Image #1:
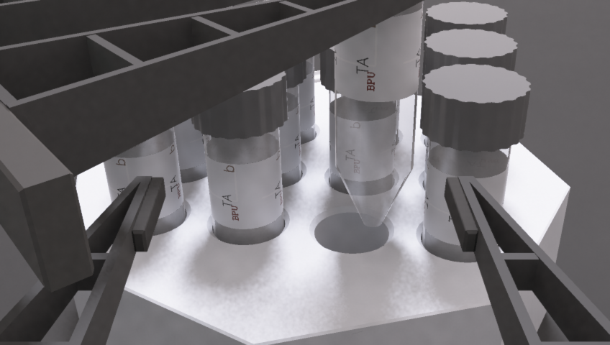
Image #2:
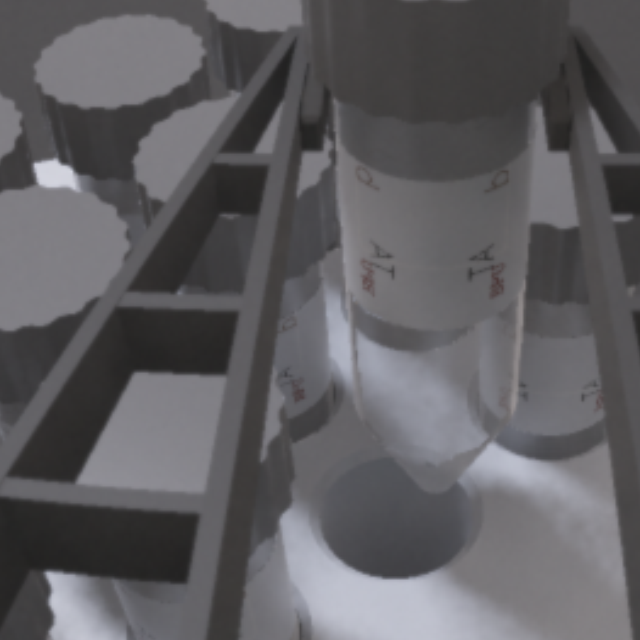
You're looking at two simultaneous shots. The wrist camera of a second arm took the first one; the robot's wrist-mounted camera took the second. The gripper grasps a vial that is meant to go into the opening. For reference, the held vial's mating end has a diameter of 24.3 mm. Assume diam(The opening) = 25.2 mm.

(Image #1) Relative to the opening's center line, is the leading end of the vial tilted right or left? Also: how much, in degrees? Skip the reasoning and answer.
0 deg

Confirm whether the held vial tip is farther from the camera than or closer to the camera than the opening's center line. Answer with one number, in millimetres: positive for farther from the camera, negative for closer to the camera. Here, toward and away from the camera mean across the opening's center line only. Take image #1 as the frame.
-2.4

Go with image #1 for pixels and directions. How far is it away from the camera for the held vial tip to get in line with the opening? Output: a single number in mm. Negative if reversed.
2.4

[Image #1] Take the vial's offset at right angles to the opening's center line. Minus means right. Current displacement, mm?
-6.9 mm

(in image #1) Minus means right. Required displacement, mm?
6.9 mm

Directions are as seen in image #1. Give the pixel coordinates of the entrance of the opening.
(351, 228)

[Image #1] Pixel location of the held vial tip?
(372, 222)

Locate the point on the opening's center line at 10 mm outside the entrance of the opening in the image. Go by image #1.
(351, 203)

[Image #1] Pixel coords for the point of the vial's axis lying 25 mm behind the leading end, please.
(374, 154)

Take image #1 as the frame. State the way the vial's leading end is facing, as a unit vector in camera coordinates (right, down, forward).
[0.03, 0.87, 0.49]

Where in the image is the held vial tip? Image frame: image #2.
(435, 478)

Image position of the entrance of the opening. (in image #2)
(395, 510)

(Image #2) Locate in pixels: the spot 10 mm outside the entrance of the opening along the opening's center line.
(394, 474)

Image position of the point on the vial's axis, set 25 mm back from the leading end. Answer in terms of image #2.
(435, 378)

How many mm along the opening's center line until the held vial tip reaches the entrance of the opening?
4.3 mm

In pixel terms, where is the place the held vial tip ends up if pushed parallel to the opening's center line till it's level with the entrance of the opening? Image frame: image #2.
(435, 493)

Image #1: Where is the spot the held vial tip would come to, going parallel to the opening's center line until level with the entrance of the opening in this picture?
(372, 233)
